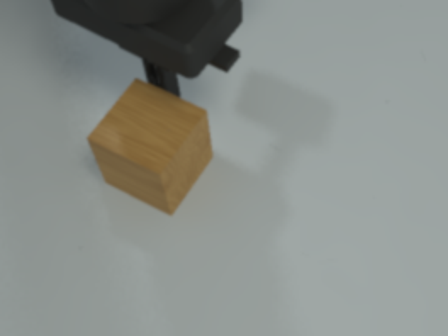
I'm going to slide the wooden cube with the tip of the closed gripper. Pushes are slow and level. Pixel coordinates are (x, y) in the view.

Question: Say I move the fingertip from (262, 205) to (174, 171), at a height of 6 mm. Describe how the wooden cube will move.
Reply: It slides along with almost no turn.
